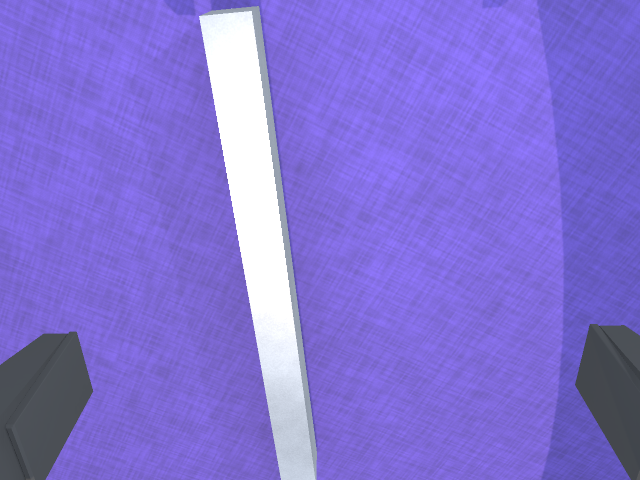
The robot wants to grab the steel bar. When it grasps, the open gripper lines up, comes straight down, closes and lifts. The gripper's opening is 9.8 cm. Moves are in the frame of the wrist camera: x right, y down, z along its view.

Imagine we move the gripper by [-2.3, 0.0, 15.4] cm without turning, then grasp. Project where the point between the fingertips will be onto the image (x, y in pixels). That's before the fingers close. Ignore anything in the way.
[277, 288]

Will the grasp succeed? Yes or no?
Yes

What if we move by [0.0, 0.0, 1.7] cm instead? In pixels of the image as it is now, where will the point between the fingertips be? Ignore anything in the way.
[330, 342]

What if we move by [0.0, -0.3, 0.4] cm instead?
[331, 336]

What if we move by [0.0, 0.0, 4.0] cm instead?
[328, 326]

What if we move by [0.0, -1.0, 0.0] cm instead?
[331, 308]

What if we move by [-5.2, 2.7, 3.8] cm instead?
[136, 428]

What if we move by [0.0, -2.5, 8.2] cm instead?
[326, 236]

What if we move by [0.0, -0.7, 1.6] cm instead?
[330, 311]

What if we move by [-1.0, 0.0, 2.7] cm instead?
[289, 334]
